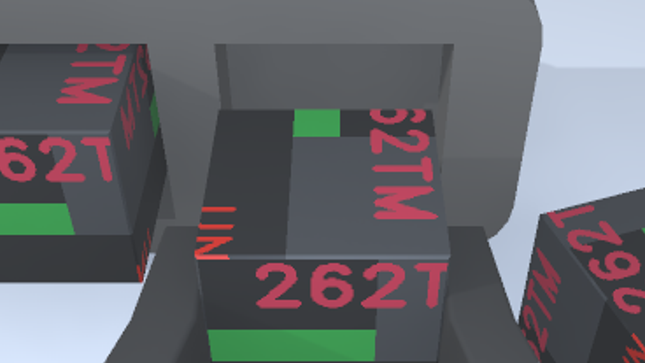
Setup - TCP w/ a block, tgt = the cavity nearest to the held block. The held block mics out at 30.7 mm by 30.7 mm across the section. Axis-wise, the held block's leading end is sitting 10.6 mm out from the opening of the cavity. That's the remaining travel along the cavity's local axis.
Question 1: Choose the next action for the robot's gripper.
It's lined up and straight, so guide it straight in.
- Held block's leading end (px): [326, 188]
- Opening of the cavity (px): [334, 138]
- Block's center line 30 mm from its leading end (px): [323, 339]
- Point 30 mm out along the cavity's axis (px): [333, 273]
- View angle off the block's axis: 41.0 deg
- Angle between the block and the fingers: 0.4 deg
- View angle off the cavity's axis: 38.2 deg
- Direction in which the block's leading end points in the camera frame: [0.00, -0.67, 0.75]
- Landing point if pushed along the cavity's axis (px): [326, 146]
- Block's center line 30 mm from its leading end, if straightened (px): [324, 340]
